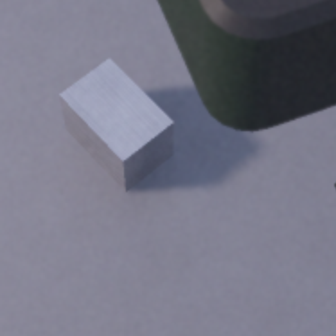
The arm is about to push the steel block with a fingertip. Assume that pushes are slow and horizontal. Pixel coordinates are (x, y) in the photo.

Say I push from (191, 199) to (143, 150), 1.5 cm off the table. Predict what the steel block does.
It slides along with almost no turn.
